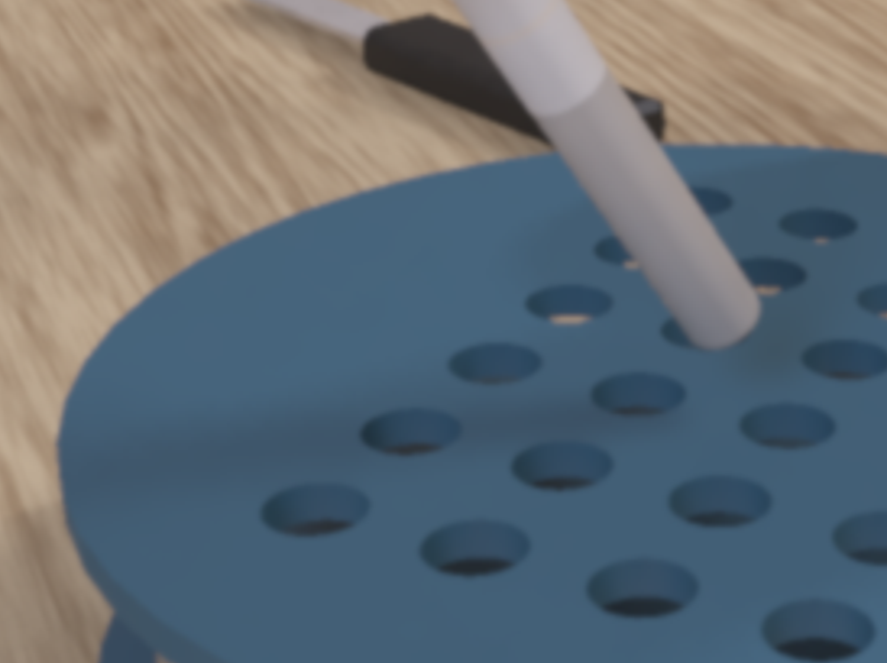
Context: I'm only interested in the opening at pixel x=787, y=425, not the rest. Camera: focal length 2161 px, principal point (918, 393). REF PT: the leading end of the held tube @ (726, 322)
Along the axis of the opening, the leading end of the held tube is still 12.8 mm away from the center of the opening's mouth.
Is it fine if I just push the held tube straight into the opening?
No. Swing the held tube's top 26.3 deg right and 18.5 deg to the far side, pivoting on its tip. Move the held tube 7.8 mm right and 2.7 mm to the near side. Then push it straight in.
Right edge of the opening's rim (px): (836, 426)
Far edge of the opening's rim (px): (787, 403)
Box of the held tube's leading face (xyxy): [694, 295, 758, 349]
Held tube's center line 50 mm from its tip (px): (519, 16)
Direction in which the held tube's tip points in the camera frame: [0.38, 0.63, 0.67]
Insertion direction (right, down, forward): [-0.05, 0.89, 0.46]
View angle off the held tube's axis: 52.0 deg
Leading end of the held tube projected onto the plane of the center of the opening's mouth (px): (725, 414)
